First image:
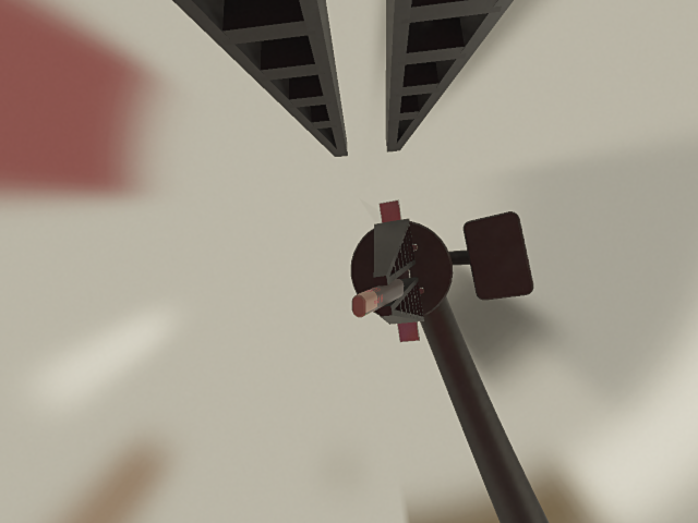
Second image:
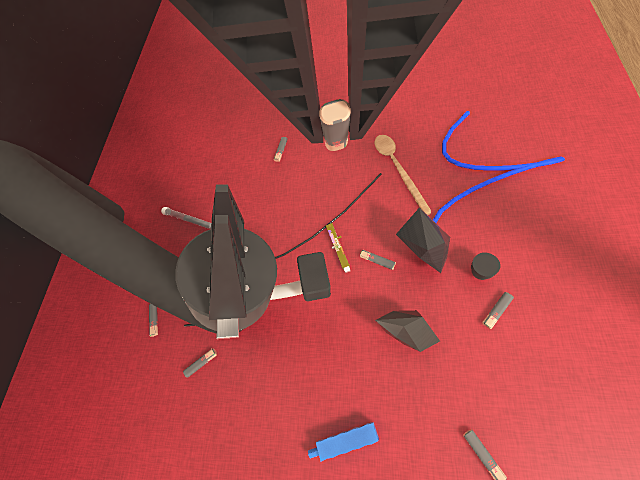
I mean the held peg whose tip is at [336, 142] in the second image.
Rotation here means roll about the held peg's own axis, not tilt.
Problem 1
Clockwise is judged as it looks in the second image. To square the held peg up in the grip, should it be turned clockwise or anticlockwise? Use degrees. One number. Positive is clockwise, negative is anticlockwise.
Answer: 11
